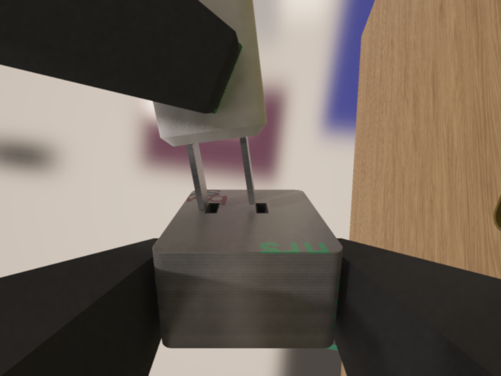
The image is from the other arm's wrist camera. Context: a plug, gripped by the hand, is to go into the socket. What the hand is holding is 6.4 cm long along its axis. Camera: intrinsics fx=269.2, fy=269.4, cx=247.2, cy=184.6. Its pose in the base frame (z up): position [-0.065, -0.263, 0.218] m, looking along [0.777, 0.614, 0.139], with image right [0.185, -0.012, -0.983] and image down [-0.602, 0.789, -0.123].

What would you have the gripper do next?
Tilt the plug's rear end 8° to the right, pivoting on its leading end. Roll it 2° anticlockwise, as seen from its rear end. Shift the plug 2.3 mm to the right. Then slide it straight in.
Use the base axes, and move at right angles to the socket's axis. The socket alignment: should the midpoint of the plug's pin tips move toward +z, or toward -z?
-z
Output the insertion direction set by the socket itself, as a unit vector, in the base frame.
[-0.38, 0.92, -0.08]
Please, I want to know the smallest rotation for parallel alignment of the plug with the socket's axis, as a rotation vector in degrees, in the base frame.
[7, 3, 1]
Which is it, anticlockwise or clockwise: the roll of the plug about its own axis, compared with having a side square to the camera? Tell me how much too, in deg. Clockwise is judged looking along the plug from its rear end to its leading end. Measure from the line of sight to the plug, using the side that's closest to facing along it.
clockwise, 9°
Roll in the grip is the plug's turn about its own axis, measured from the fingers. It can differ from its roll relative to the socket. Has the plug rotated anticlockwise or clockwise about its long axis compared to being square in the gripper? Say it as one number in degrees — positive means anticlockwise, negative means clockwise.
0
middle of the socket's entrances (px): (237, 207)
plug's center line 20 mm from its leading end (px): (215, 125)
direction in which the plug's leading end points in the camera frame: [0.14, 0.96, 0.25]
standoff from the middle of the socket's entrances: 1.1 mm
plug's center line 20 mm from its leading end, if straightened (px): (226, 124)
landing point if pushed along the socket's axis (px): (228, 207)
